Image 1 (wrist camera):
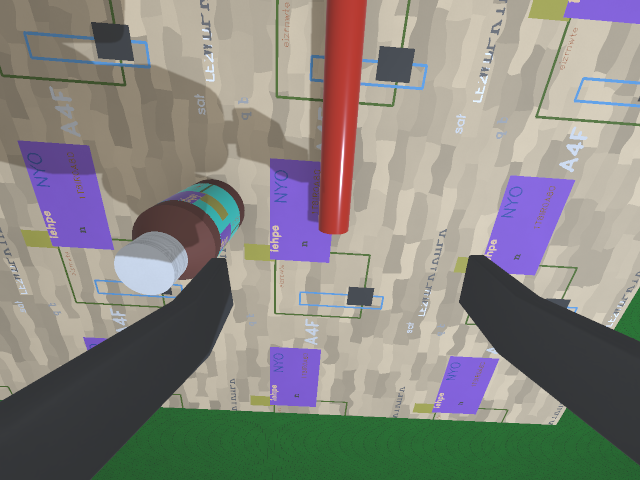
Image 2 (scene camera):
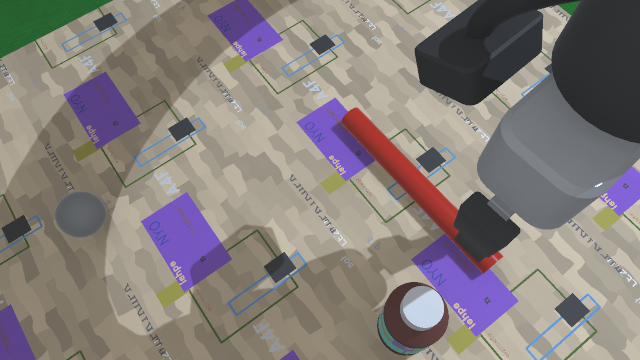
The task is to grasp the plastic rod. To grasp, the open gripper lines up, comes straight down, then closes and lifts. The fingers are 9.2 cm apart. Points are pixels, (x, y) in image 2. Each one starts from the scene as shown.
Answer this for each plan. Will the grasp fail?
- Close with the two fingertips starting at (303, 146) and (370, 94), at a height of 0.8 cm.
No.
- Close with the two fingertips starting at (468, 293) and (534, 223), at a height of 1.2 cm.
No.
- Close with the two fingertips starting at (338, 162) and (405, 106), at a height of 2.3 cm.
Yes.
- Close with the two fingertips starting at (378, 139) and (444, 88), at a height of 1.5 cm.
Yes.
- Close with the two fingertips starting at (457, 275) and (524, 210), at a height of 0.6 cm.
No.
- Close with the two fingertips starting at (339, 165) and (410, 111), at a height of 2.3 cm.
Yes.
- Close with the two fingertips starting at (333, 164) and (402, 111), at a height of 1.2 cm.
No.
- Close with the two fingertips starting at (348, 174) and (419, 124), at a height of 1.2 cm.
No.
